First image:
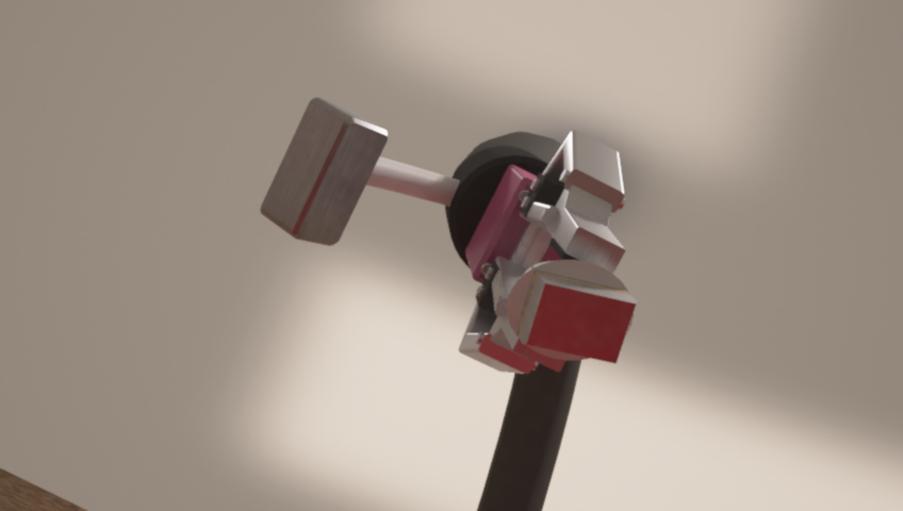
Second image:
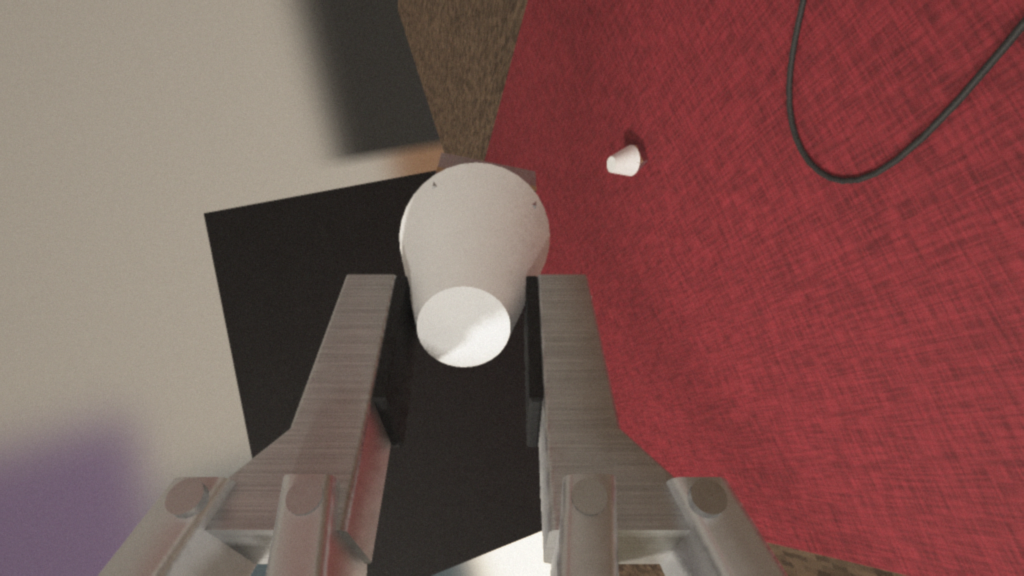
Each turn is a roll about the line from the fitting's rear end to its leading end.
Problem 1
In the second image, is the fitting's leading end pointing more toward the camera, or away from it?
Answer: away
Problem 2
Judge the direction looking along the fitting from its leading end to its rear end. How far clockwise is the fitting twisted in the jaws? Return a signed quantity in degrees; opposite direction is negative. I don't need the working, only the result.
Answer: -11.7
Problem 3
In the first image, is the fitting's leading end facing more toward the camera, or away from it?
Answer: toward
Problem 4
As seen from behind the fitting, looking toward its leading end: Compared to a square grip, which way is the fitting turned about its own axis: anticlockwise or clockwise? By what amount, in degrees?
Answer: clockwise, 11.7°
